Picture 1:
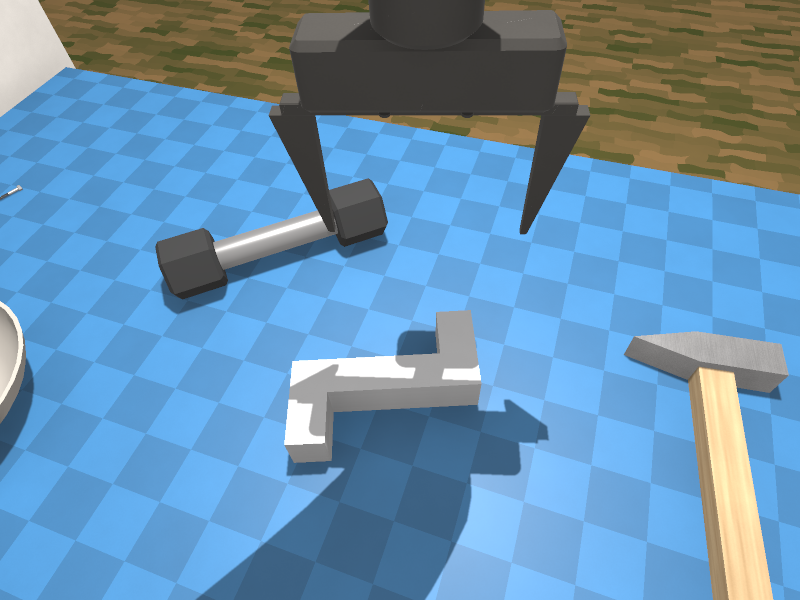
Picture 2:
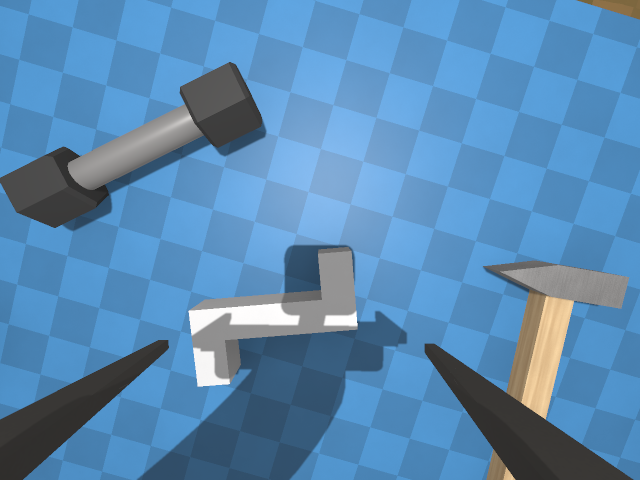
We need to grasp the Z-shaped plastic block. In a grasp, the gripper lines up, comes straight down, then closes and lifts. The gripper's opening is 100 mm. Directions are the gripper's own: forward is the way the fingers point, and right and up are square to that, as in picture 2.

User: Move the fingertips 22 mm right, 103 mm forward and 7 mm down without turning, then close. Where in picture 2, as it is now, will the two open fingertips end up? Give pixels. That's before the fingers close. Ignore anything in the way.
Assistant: (271, 293) and (406, 295)

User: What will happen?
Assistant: The fingers miss it, and close on air.

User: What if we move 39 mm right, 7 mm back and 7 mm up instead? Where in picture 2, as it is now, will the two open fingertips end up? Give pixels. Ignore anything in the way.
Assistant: (265, 334) and (539, 338)

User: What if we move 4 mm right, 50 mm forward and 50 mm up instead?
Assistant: (220, 216) and (402, 217)
